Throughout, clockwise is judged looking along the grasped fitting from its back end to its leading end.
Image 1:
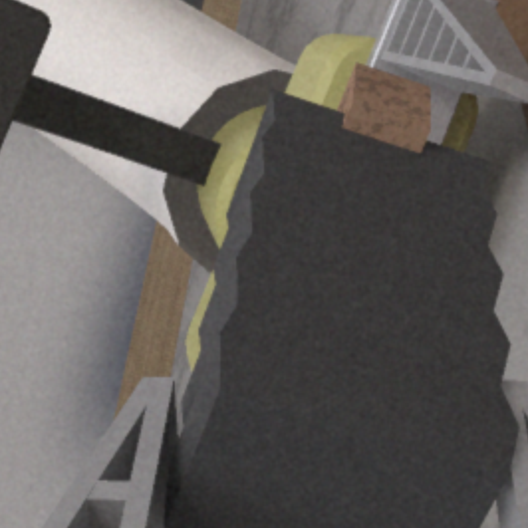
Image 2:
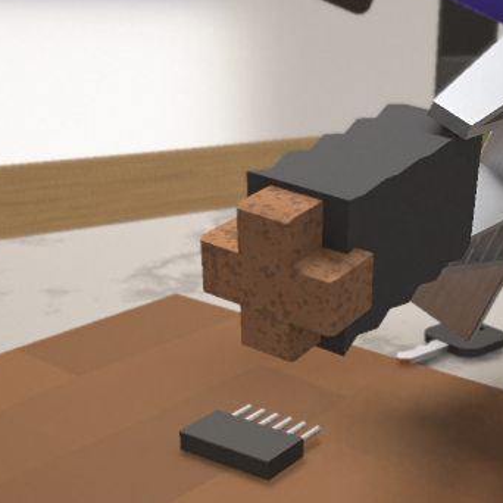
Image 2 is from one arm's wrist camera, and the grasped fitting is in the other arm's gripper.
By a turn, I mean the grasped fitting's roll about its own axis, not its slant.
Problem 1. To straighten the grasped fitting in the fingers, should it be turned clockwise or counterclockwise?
counterclockwise

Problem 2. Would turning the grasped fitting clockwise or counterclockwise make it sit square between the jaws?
counterclockwise

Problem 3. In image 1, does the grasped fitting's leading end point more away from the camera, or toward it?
away
